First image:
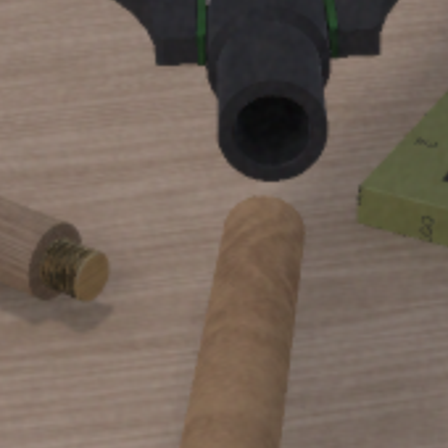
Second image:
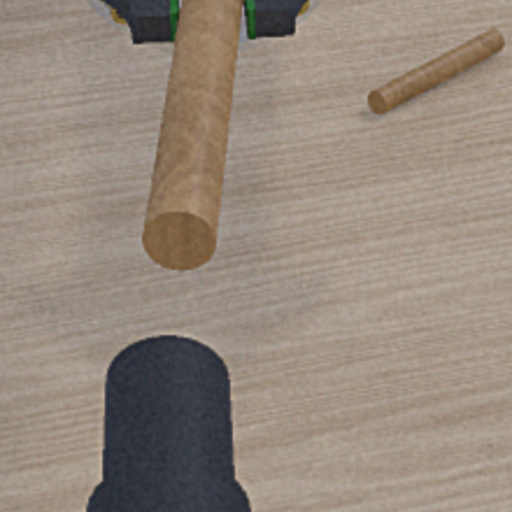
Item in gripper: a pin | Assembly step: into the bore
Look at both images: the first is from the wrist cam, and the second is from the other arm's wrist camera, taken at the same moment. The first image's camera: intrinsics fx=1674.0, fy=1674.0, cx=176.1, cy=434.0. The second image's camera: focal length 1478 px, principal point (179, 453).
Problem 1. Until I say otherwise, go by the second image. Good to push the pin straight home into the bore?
Not yet. Tilt the pin's back end 5.6° left, pivoting on its tip. Move the pin 2 mm left. Then guide it straight in.
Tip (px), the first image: (264, 232)
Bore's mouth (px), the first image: (272, 132)
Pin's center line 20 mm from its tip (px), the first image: (249, 323)
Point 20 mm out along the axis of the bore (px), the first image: (276, 206)
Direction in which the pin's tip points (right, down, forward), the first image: [0.12, -0.58, 0.81]
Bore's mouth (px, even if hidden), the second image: (167, 382)
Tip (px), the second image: (179, 241)
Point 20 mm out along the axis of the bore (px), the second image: (166, 274)
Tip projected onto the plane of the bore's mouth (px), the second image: (181, 380)
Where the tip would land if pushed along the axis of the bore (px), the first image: (259, 130)
